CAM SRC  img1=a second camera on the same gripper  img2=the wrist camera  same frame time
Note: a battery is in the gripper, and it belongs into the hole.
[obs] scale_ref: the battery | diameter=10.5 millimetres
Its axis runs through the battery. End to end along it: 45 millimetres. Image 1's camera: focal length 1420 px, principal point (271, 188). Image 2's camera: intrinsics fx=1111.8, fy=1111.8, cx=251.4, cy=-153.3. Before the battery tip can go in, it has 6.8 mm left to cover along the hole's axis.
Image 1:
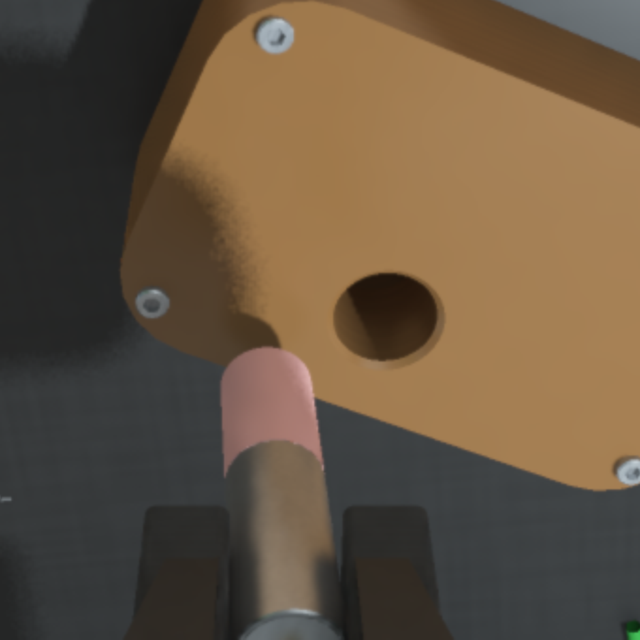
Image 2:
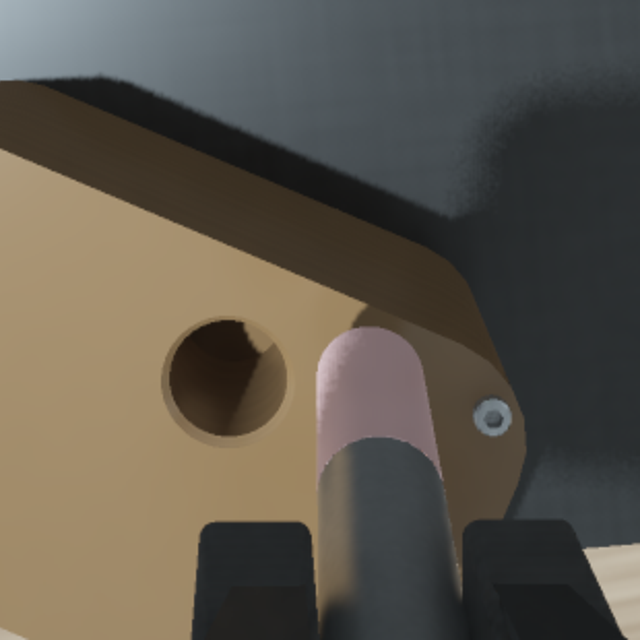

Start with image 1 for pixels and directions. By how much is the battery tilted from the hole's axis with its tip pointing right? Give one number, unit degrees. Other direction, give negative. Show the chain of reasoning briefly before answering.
Tip at (265, 384)
30 mm back along its center line: (281, 554)
If it were straight, that would be at (269, 565)
The difference has a component of 12.8 px right
At about 10.27 px/mm, that's 12.8 / 10.27 = 1.2 mm
Its rear end leans asin(1.2 / 30) = 2° that way, so its tip points left
=> -2
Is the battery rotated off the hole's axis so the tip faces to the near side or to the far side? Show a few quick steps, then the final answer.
Tip at (265, 384)
30 mm back along its center line: (281, 554)
If it were straight, that would be at (269, 565)
The difference has a component of 9.5 px to the near side
At about 7.86 px/mm, that's 9.5 / 7.86 = 1.2 mm
Its rear end leans asin(1.2 / 30) = 2° that way, so its tip points to the far side
=> Far side
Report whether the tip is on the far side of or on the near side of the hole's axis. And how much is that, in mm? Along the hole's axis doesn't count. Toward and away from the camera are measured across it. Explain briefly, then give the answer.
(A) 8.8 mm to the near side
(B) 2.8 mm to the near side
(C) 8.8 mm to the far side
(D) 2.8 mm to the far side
Image 1: tip at (265, 384), hole at (385, 321)
Image 2: tip at (370, 375), hole at (228, 382)
Let g be the gap along the axis, d the offset away from image 1's camera, and s the offset to the right in image 1
s ≈ -14.7 mm
In image 1 it looks 5.1 mm out along the axis: 0.55 g + 0.83 d + 0.07 s = 5.1
In image 2 it looks -1.7 mm out along the axis: 0.46 g - 0.88 d + 0.16 s = -1.7
Solving: g = 6.9 mm, d = 2.8 mm
=> D
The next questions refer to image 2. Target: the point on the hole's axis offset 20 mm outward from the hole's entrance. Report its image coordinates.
(218, 497)
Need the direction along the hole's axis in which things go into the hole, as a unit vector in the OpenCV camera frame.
[0.02, -0.02, 1.00]
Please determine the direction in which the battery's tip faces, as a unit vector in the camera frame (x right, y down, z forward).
[0.06, -0.07, 1.00]
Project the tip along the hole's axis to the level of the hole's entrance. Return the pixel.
(364, 343)
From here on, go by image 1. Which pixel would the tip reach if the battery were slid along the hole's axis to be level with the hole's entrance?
(265, 351)
